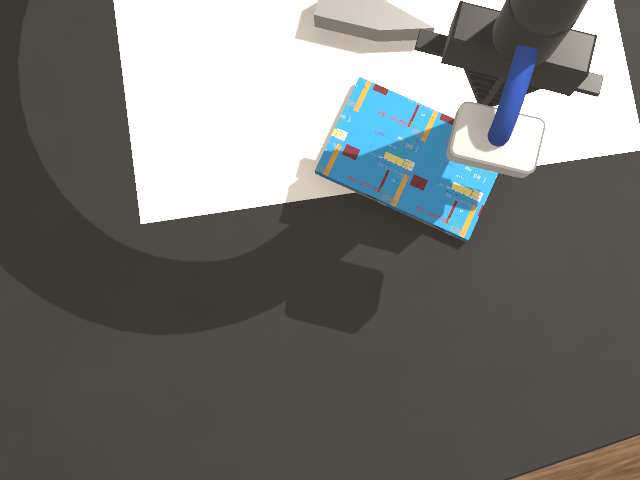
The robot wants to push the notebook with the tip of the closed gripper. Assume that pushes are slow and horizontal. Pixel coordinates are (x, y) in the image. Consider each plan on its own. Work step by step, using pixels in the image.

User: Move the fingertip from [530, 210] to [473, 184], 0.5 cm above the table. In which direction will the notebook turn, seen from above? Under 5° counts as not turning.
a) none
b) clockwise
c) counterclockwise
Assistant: Center of mass: [412, 158]
Looking along the push, its line passes 0.1 cm right of the center of mass.
That leaves almost no lever to turn it.
Answer: a

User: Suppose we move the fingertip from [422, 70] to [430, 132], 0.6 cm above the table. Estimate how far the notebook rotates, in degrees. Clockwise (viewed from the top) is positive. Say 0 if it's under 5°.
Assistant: Center of mass: [412, 158]
Looking along the push, its line passes 1.8 cm left of the center of mass.
Pushing on the left turns it clockwise.
Answer: 7

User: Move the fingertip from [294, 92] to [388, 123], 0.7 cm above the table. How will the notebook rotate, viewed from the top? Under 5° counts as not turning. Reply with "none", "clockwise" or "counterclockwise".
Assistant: Center of mass: [412, 158]
Looking along the push, its line passes 2.1 cm left of the center of mass.
Pushing on the left turns it clockwise.
Answer: clockwise

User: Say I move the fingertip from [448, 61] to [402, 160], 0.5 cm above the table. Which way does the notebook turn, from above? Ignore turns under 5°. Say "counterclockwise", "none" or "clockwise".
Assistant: Center of mass: [412, 158]
Looking along the push, its line passes 0.7 cm right of the center of mass.
Pushing on the right turns it counterclockwise.
Answer: counterclockwise

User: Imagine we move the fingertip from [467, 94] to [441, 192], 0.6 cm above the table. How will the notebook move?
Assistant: Center of mass: [412, 158]
Looking along the push, its line passes 3.0 cm left of the center of mass.
Pushing on the left turns it clockwise.
Answer: It slides, and turns clockwise by about 35° (seen from above).

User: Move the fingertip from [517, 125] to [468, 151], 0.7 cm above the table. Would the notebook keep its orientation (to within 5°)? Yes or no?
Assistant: Center of mass: [412, 158]
Looking along the push, its line passes 1.7 cm left of the center of mass.
Pushing on the left turns it clockwise.
Answer: No
